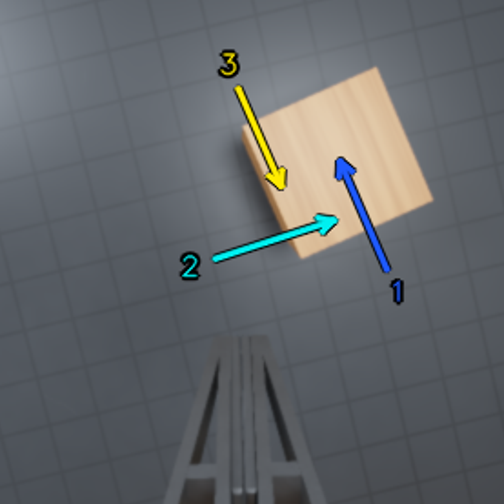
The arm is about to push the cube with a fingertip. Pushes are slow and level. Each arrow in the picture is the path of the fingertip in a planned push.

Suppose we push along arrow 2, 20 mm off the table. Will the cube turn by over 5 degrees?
Yes.
